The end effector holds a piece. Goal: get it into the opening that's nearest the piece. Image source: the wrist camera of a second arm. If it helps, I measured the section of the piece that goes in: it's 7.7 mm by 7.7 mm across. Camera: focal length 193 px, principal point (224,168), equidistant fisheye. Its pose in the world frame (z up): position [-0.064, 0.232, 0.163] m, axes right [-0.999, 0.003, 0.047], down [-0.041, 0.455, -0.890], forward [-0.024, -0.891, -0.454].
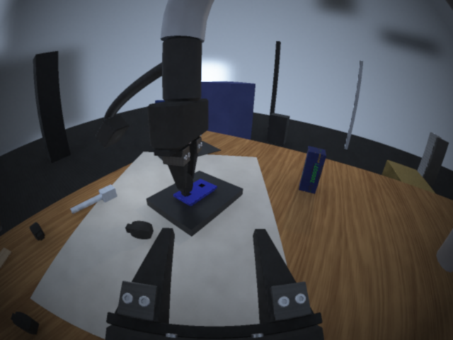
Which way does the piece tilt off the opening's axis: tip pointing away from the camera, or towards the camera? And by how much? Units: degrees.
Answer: Can't tell exactly from this view: probably between 12° towards and 36° away. A closer look or another angle would help.

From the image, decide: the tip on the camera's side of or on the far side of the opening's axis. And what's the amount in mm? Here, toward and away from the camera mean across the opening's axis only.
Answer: Can't tell exactly from this view: probably between 6 mm to the camera's side and 4 mm to the far side. I'd look again from closer, or from another side.

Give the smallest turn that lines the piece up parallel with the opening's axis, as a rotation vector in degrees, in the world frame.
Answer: [5, 2, 0]

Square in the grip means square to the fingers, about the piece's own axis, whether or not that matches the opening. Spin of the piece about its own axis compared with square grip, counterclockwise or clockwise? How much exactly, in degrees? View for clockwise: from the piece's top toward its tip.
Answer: Can't tell exactly from this view: somewhere between 61° clockwise and 9° counterclockwise. I'd look again from closer, or from another side.

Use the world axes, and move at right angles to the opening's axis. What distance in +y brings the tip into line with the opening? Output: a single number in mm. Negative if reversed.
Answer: -2

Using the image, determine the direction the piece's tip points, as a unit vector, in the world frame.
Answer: [0.04, -0.09, -1.00]

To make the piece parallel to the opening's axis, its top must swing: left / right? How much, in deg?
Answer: Unclear from this view: somewhere between 25° left and 10° right. A closer look or another angle would help.

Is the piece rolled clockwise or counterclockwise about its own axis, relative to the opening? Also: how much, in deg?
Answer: Can't tell exactly from this view: somewhere between 41° clockwise and 29° counterclockwise. A closer look or another angle would help.

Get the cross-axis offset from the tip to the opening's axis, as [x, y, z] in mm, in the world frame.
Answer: [-2.5, -2.0, 0.0]
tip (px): (185,194)
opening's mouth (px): (187,194)
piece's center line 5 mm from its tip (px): (185,191)
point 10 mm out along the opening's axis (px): (187,187)
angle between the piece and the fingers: 10°
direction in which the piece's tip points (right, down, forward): [-0.08, 0.84, 0.53]
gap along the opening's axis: 1 mm
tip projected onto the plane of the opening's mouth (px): (185,194)
